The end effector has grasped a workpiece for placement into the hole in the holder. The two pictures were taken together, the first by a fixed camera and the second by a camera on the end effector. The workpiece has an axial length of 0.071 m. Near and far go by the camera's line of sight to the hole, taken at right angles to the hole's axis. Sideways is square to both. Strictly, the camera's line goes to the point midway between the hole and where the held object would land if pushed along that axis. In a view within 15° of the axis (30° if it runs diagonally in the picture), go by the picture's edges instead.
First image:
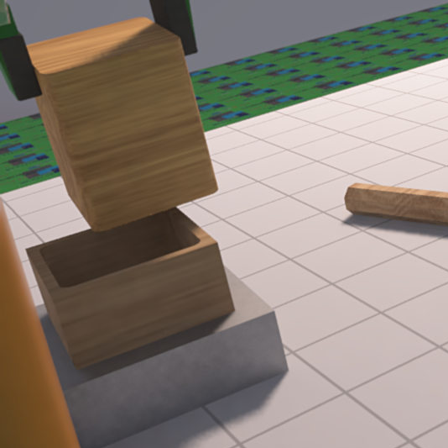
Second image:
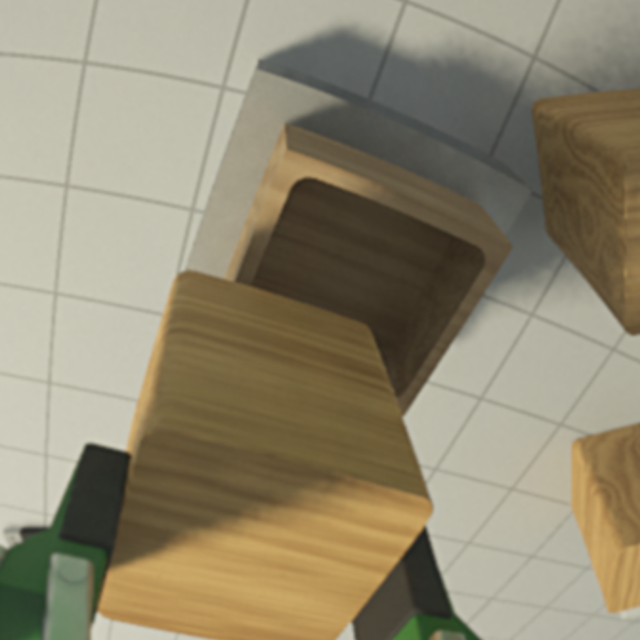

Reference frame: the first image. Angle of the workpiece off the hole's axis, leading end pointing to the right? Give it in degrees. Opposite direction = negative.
1

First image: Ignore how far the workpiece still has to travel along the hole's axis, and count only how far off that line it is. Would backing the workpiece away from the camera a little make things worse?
Yes

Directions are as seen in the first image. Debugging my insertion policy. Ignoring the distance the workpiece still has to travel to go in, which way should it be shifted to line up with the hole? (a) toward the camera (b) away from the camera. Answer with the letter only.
a

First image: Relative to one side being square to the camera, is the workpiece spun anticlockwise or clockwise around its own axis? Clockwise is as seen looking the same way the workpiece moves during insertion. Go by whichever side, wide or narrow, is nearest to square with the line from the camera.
anticlockwise

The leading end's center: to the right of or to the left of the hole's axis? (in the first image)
right

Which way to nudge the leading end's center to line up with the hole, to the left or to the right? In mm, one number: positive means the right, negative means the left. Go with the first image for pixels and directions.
-16

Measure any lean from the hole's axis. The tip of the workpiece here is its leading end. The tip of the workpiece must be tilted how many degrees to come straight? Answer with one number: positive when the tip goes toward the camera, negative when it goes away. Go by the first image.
+5°

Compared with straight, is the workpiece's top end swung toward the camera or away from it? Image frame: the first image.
The top end is swung toward the camera.
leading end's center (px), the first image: (142, 191)
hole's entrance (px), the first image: (118, 245)
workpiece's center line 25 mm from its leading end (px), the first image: (127, 142)
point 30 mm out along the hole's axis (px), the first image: (98, 180)
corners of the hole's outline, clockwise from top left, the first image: (37, 248), (165, 208), (203, 242), (61, 290)
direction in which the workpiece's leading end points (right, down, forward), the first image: [0.12, 0.87, 0.48]
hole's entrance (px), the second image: (355, 298)
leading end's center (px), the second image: (246, 380)
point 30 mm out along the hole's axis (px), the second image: (368, 357)
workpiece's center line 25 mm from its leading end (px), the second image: (247, 431)
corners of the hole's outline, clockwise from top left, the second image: (297, 171), (492, 253), (398, 402), (226, 347)
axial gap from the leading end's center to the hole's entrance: 10 mm
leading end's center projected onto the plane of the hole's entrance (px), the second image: (247, 361)
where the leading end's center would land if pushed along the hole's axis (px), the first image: (147, 211)
